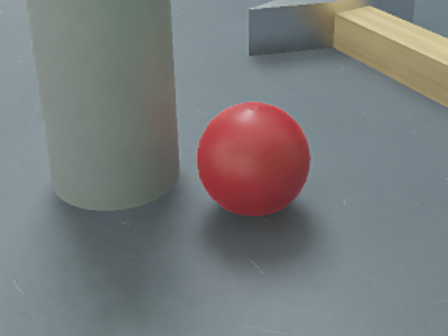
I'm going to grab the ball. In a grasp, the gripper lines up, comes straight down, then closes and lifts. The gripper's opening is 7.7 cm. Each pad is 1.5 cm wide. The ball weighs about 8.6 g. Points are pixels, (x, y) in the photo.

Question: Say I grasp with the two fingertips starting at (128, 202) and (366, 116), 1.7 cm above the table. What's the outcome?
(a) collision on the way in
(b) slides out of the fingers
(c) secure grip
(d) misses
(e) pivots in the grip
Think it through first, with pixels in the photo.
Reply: Way in: clear.
The fingers overlap it by 1.3 cm from their tips.
Width at the pads: 2.9 cm
Once gripped, the pads press on it about 10° from head-on.
Weight: about 8.6 g
Center of mass: (253, 158), 0.2 cm horizontally from the middle of where it's gripped
The pads can hold that.
Answer: c
